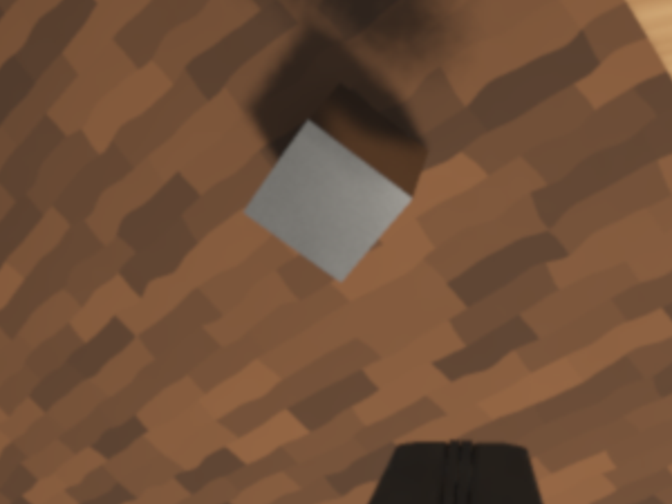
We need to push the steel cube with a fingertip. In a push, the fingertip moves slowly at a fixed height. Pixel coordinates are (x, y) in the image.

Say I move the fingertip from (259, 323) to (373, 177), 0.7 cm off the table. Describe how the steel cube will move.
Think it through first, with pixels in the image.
In the image, it goes mostly up.
The center of mass is at (339, 179). Projected to the push's height, it's at (345, 168).
The push's line passes right of the center of mass.
Pushing up, right of the center of mass, turns it counterclockwise.
Answer: It slides, and turns counterclockwise by about 40° (seen from above).
